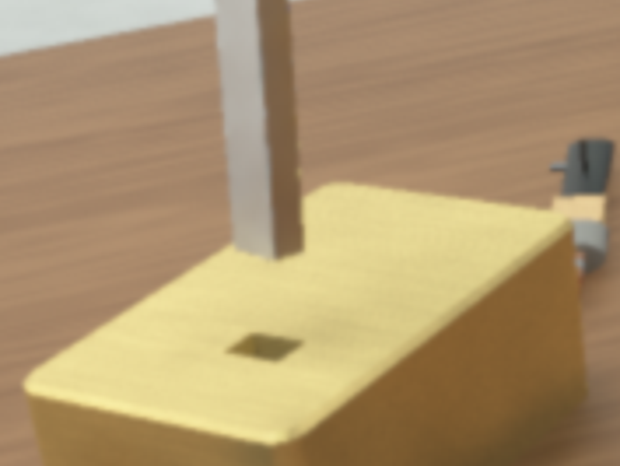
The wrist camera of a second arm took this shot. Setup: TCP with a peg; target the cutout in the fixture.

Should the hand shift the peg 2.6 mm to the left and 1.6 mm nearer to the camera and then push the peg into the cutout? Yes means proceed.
No. Swing the peg's rear end 5.3° to the left and 4.4° nearer to the camera, pivoting on its lower end. Roll it 11.5° anticlockwise, as seen from its rear end. Then make that move, and push it straight in.
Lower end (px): (269, 252)
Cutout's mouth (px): (265, 347)
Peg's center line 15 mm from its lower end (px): (261, 131)
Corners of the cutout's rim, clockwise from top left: (222, 352), (252, 331), (308, 341), (278, 363)
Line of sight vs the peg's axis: 72.4°
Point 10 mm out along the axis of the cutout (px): (252, 273)
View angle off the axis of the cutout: 65.5°
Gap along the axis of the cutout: 11.7 mm
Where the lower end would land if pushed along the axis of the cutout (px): (284, 338)
